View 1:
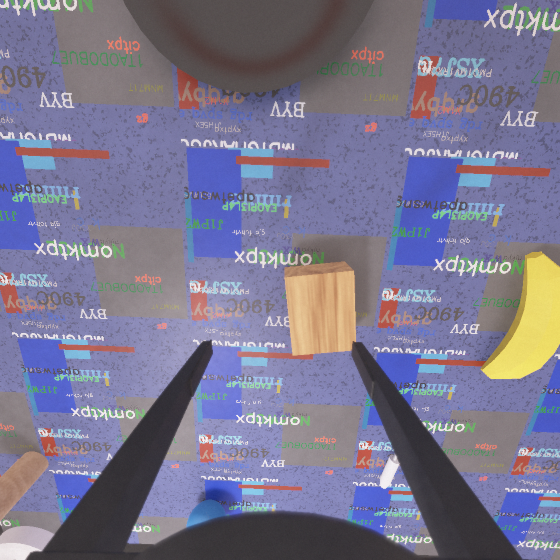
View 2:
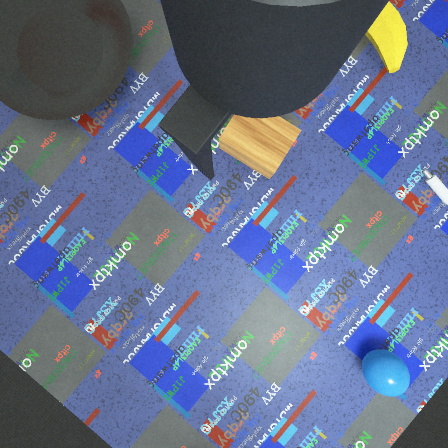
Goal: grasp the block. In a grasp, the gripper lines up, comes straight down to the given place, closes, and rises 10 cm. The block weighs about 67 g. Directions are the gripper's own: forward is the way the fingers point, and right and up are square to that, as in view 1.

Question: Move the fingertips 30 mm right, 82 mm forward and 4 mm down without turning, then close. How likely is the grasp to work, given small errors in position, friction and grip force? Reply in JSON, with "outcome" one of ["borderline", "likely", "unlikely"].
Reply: {"outcome": "likely"}
